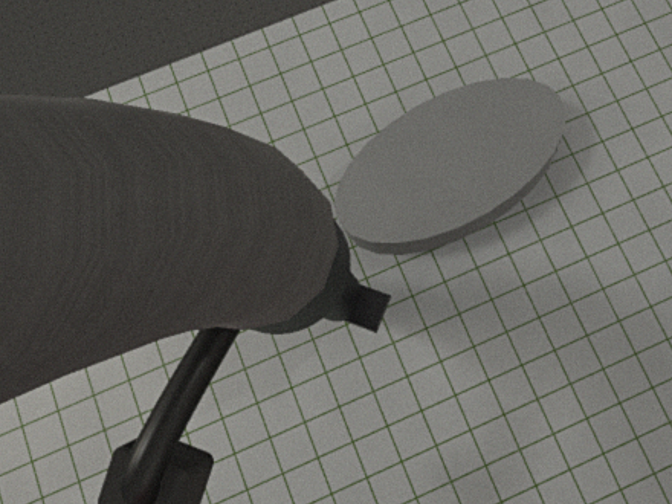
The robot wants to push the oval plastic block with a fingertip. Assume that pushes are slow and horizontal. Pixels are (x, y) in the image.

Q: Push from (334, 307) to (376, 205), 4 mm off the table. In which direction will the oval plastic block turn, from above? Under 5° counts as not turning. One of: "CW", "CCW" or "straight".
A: CW
